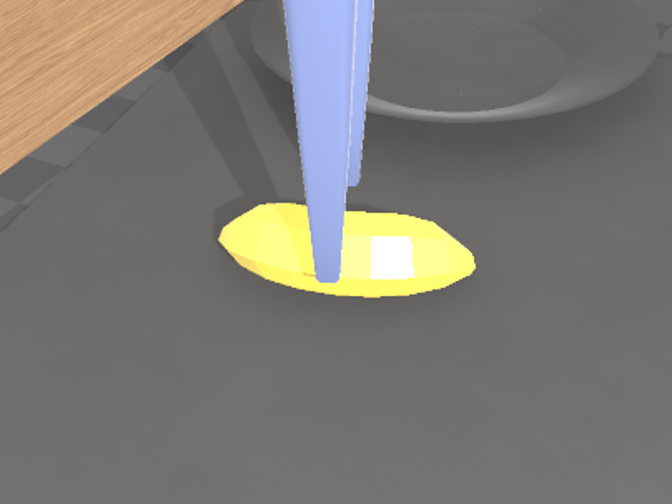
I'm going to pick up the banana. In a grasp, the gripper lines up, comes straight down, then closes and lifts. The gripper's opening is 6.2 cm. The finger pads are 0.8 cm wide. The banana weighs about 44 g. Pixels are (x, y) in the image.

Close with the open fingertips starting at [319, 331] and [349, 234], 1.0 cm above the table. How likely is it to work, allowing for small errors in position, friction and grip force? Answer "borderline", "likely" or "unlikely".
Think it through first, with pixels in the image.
Way in: clear.
The fingers overlap it by 1.8 cm from their tips.
Width at the pads: 3.1 cm
Once gripped, the pads press on it head-on.
Weight: about 44 g
Center of mass: [339, 250], 0.3 cm horizontally from the middle of where it's gripped
The pads can hold that.
Answer: likely
